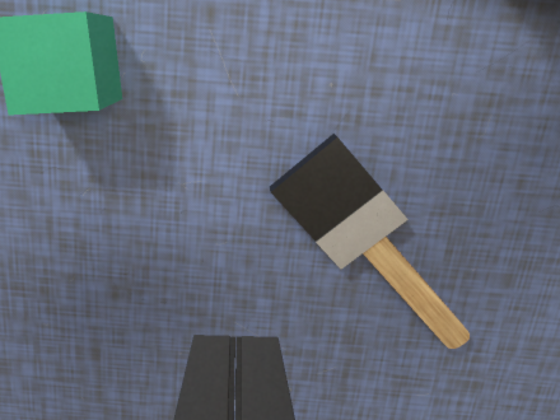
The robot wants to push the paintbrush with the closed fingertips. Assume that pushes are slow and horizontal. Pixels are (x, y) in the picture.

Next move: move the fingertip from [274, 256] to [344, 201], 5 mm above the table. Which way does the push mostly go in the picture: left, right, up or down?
right

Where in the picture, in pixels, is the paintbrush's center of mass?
[367, 236]

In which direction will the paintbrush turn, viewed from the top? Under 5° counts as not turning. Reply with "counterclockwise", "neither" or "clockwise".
clockwise
